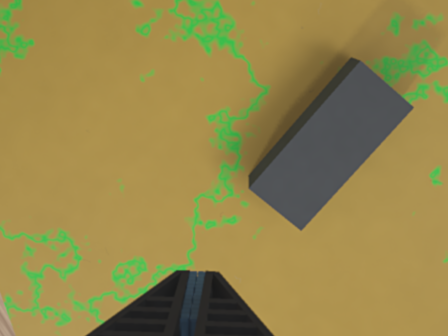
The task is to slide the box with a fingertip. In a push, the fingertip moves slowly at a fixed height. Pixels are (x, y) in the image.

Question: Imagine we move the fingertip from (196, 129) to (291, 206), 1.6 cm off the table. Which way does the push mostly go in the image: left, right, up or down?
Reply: right

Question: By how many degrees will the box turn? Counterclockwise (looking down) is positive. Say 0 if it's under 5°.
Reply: 35
